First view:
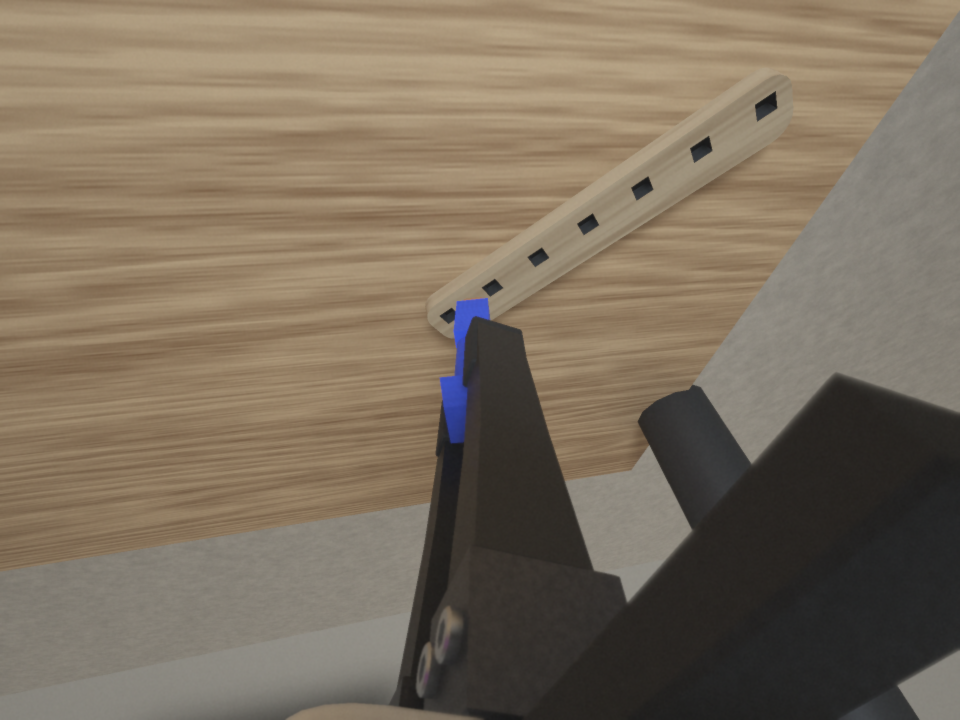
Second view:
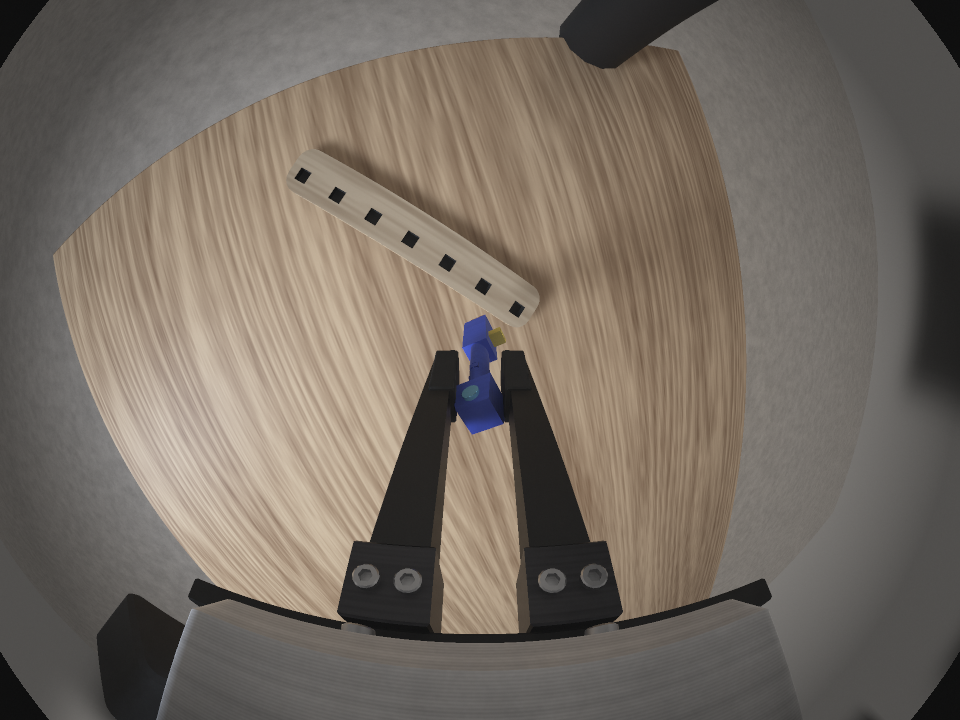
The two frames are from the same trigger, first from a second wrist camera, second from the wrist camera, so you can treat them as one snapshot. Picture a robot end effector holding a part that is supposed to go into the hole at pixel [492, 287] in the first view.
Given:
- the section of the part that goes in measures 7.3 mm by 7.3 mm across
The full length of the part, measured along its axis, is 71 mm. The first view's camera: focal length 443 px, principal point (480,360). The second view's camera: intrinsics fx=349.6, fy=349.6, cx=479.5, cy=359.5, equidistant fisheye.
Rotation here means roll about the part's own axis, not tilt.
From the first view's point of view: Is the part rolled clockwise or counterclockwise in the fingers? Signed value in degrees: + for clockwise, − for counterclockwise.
-25
